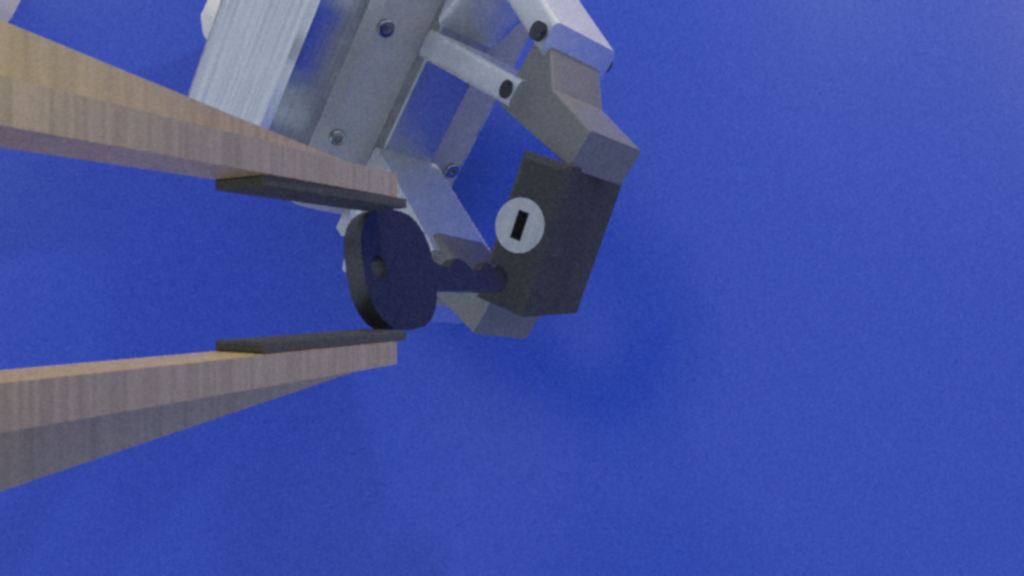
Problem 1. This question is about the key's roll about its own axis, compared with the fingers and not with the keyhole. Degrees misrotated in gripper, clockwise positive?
-11°
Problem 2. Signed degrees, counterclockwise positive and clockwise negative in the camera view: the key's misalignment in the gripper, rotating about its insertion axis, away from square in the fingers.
11°
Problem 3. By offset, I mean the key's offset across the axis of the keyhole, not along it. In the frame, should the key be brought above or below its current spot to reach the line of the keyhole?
Above
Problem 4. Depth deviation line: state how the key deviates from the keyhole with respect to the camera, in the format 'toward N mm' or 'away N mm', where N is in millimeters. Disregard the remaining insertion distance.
away 0.9 mm
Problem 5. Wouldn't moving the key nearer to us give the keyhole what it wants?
Yes
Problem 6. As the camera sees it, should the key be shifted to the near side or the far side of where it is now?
the near side
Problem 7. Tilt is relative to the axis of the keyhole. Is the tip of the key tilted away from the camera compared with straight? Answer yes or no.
yes
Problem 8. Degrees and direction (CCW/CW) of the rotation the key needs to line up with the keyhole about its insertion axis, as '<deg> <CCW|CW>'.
32 CW
